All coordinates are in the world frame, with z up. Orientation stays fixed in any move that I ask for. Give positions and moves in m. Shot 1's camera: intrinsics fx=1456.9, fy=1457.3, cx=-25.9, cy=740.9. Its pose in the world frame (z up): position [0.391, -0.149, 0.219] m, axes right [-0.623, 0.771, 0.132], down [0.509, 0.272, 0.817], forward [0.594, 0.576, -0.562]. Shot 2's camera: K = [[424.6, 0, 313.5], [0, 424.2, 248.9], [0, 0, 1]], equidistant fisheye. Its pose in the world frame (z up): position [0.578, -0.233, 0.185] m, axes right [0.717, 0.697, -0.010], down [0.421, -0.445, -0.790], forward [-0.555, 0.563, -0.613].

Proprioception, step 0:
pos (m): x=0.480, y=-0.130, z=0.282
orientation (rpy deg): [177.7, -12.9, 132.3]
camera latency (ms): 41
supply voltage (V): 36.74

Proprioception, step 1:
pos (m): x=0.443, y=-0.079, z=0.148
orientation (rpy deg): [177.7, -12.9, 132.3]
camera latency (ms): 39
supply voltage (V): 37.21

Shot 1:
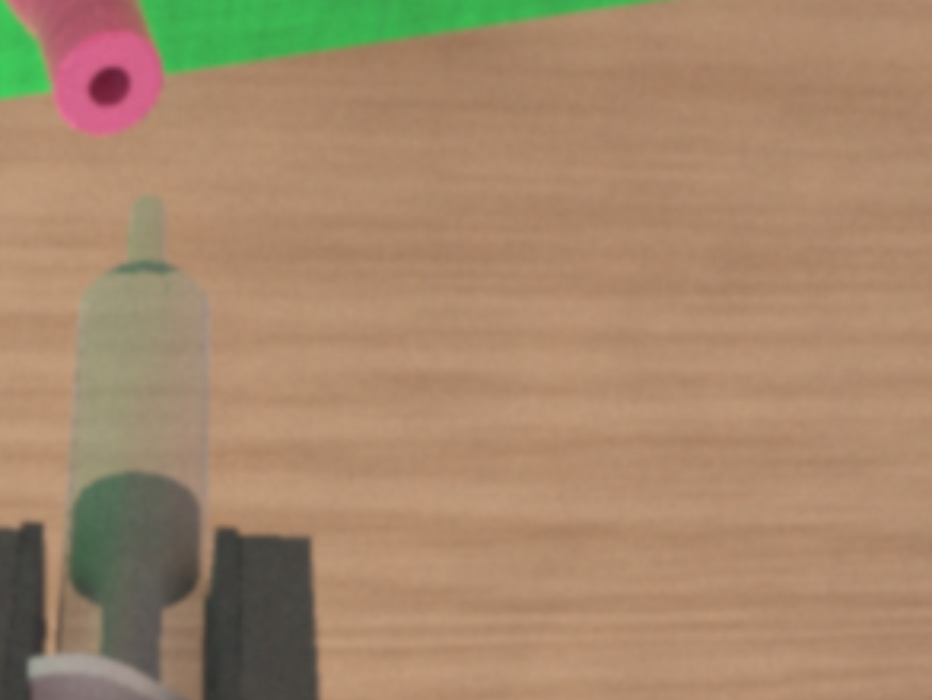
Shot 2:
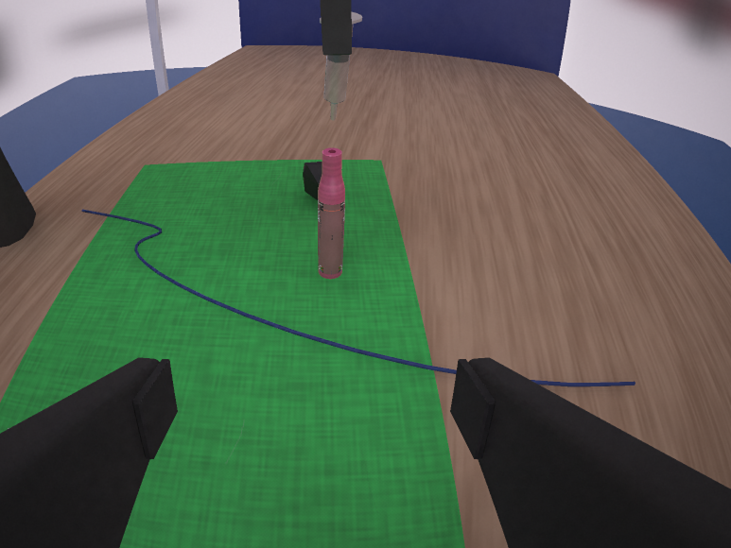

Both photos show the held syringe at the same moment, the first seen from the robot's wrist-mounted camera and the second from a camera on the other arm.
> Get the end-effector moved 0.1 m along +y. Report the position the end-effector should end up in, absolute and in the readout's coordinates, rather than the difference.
x=0.443, y=0.021, z=0.148

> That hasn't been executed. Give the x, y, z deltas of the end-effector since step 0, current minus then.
x=-0.037, y=0.051, z=-0.134
